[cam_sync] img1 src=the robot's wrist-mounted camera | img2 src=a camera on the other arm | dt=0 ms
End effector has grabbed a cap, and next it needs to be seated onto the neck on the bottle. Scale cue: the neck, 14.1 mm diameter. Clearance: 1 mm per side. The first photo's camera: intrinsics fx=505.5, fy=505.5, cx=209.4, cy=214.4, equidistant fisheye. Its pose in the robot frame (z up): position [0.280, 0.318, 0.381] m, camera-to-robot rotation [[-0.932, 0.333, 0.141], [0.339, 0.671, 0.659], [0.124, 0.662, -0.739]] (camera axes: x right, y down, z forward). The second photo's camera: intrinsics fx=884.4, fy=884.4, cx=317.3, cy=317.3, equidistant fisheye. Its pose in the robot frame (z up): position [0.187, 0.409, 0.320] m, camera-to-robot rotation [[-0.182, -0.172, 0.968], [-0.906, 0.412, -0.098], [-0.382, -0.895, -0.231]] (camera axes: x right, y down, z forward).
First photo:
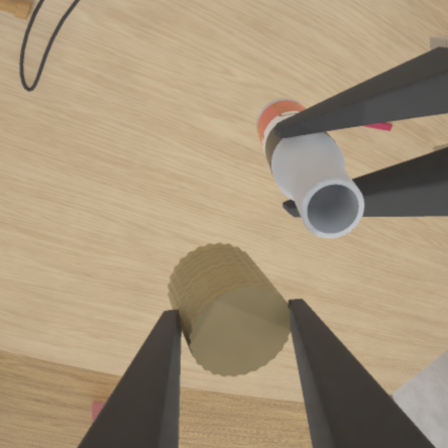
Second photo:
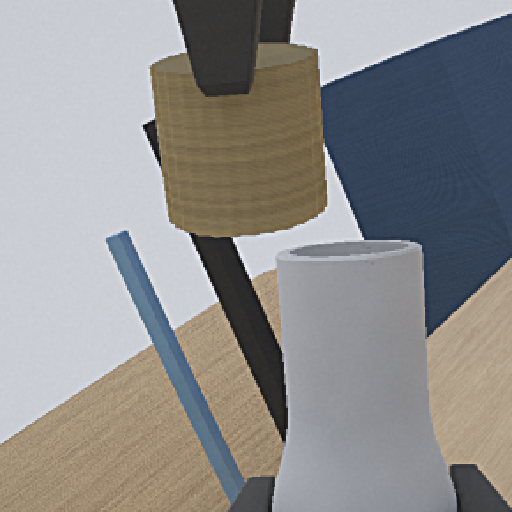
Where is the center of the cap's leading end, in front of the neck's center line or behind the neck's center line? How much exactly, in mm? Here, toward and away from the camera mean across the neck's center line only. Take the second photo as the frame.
Behind, 28.7 mm
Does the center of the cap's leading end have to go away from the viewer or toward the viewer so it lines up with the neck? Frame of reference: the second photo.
Toward
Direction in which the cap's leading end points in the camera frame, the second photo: [0.06, 0.89, 0.45]
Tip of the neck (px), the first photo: (333, 209)
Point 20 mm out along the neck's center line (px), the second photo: (334, 40)
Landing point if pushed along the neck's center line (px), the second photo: (249, 230)
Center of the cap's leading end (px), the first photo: (213, 285)
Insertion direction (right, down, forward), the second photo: [0.07, 0.98, 0.19]
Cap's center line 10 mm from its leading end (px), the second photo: (240, 132)
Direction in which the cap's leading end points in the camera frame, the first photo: [-0.27, -0.35, 0.90]
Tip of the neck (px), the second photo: (348, 248)
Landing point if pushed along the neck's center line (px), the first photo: (213, 278)
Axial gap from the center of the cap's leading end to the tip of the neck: 2.9 mm
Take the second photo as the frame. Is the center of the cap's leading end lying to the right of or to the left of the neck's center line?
Left
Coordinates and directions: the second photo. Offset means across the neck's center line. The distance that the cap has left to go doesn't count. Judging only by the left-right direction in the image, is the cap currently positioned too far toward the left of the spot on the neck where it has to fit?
Yes
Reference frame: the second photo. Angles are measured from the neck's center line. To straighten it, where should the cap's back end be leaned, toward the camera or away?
It should be leaned away from the camera.
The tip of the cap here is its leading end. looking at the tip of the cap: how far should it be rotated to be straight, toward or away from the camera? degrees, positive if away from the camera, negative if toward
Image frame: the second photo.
-15.7°
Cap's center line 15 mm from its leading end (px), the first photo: (234, 321)
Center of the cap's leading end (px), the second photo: (247, 207)
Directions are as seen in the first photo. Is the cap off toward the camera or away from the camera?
away from the camera
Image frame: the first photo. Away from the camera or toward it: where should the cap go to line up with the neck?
Toward it
